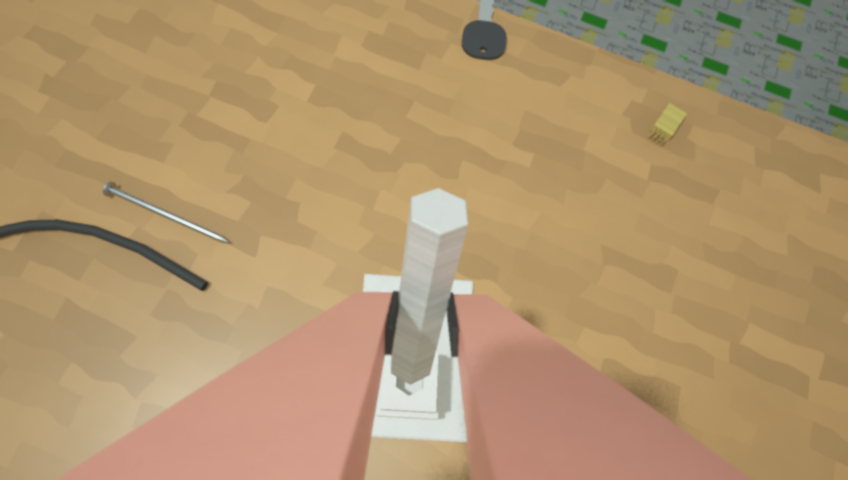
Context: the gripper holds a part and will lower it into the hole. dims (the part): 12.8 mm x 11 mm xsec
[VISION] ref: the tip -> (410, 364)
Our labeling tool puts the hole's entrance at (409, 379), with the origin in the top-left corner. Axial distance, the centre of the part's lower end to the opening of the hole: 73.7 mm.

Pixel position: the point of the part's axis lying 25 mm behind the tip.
(419, 314)

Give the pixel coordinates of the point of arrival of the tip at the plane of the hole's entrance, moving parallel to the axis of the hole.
(404, 388)

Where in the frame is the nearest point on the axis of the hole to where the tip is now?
(418, 351)

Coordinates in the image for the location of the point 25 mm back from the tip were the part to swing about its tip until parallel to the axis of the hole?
(413, 350)

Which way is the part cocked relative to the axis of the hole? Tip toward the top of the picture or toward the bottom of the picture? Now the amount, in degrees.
21° down

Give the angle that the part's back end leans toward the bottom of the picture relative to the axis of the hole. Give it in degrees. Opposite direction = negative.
-21

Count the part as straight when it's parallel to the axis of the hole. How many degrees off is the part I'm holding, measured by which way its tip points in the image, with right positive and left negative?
-3°

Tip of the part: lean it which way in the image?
Right

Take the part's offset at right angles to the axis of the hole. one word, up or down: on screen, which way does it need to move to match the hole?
up

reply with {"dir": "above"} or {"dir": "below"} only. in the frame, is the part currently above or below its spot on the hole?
{"dir": "below"}

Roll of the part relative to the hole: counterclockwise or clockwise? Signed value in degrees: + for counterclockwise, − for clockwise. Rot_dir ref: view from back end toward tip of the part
2
